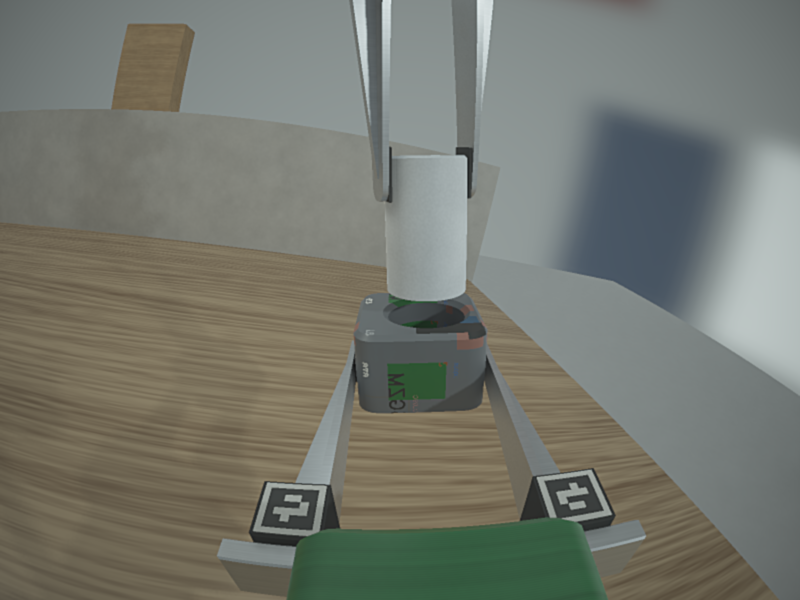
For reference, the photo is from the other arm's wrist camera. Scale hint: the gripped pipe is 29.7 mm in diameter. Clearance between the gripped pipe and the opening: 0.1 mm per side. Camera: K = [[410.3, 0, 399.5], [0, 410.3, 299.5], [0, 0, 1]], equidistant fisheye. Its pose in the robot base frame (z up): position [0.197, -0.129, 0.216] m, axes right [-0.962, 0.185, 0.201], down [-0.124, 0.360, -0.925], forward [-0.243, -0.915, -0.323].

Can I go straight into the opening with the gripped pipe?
Yes. It's lined up and straight, so slide it straight in.

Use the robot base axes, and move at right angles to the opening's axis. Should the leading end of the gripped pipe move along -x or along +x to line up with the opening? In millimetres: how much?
0 mm

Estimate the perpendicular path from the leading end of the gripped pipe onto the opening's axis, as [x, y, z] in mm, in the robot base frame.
[0.0, 0.1, 0.0]

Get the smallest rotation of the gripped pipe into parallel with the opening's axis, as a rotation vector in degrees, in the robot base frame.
[0, 0, 0]

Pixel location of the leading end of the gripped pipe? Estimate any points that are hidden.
(426, 288)

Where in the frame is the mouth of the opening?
(426, 310)

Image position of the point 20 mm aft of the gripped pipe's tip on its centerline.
(426, 236)

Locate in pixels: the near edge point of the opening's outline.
(426, 326)

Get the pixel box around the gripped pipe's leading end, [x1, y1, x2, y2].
[387, 277, 465, 301]

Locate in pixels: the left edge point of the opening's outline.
(388, 311)

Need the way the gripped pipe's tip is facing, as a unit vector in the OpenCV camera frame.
[0.02, 0.94, 0.33]

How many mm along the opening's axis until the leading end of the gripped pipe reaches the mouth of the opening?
9 mm

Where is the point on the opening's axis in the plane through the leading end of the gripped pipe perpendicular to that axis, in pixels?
(426, 288)

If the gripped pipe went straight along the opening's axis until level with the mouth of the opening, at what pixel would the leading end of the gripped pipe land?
(426, 310)

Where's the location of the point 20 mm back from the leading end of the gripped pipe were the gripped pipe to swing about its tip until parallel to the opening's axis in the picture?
(426, 236)

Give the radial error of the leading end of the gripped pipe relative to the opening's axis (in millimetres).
0
